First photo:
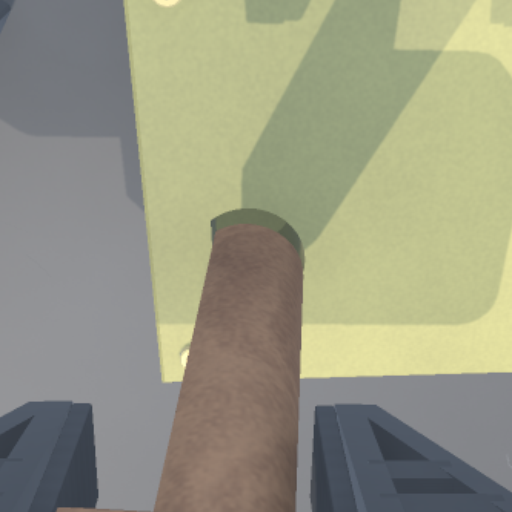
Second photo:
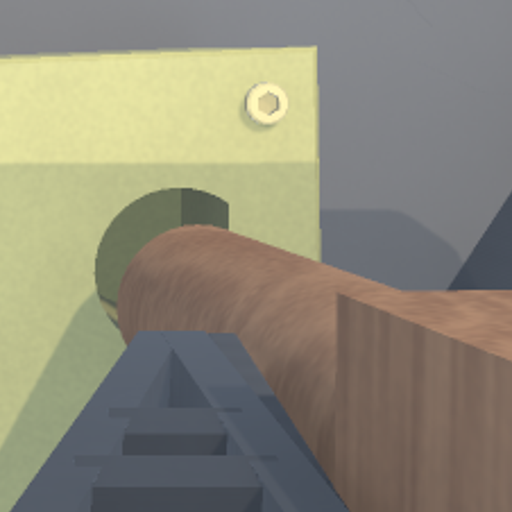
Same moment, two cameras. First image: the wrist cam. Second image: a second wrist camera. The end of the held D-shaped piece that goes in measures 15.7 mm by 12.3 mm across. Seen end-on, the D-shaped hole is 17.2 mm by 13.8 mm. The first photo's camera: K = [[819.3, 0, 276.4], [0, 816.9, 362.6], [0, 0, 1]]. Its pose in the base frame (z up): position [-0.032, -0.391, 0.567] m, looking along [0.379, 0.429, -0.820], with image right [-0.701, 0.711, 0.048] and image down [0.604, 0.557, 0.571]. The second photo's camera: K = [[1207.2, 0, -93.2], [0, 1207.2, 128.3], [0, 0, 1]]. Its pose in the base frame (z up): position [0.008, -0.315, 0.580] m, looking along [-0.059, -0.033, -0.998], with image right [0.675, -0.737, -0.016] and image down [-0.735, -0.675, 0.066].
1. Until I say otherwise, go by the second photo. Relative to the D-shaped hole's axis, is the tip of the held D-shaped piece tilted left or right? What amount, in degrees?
Left, 5°
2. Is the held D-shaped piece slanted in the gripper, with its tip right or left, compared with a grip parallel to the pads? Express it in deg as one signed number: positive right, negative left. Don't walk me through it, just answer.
-4
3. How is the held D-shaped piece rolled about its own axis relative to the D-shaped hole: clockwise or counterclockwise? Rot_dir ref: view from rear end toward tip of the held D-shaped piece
Clockwise
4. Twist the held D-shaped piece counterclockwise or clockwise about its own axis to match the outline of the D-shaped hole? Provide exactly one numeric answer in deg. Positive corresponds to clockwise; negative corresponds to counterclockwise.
-2
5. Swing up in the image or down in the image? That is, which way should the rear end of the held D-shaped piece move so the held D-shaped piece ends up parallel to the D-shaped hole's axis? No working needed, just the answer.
Down
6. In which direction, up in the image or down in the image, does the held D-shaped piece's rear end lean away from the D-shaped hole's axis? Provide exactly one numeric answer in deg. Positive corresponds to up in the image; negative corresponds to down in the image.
2
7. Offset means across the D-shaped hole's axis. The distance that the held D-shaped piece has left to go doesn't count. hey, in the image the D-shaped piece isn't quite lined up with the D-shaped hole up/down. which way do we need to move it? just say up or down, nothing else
up
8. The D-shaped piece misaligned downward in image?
Yes
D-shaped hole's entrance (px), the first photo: (247, 261)
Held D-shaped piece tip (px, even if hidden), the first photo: (248, 271)
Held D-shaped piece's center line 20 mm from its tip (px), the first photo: (236, 353)
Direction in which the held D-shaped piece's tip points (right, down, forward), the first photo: [0.04, -0.59, 0.80]
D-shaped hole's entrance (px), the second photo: (178, 271)
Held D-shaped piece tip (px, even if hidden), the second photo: (194, 304)
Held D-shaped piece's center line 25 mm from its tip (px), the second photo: (296, 363)
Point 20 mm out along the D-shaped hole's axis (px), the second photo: (227, 313)
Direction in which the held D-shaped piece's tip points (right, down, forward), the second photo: [-0.07, -0.03, 1.00]
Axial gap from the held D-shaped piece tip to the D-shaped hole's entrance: 7 mm
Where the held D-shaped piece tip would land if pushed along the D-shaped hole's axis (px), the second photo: (179, 290)
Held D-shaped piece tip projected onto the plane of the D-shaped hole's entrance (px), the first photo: (247, 249)
